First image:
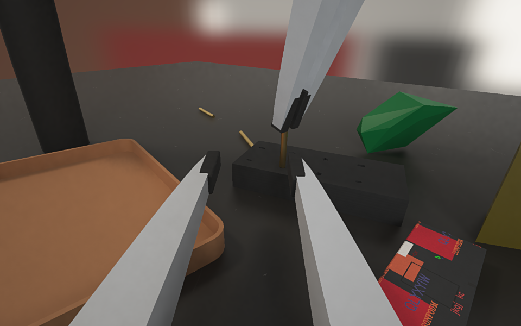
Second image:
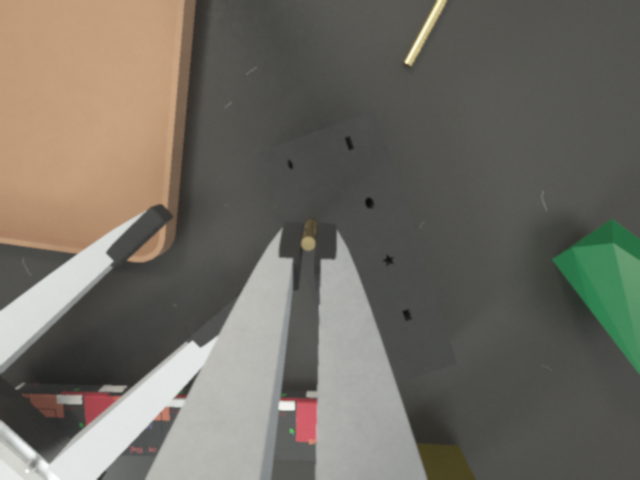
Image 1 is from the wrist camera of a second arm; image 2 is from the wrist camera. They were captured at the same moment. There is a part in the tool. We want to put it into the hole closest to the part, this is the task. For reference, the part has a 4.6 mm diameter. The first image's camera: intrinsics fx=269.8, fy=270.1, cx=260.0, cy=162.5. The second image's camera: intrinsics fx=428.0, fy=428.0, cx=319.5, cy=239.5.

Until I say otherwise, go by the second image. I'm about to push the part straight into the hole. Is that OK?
Yes. It's lined up and straight, so slide it straight in.
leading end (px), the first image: (282, 166)
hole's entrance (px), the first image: (282, 166)
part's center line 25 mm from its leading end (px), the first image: (284, 134)
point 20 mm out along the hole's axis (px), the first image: (283, 141)
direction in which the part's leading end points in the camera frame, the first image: [-0.02, 0.90, 0.44]
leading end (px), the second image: (311, 223)
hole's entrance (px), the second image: (311, 223)
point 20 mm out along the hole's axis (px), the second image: (310, 230)
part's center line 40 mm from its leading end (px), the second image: (308, 239)
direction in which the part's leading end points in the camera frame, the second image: [0.00, -0.18, 0.98]
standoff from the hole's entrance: 0.2 mm
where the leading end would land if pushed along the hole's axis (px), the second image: (311, 223)
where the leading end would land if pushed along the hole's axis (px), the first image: (282, 166)
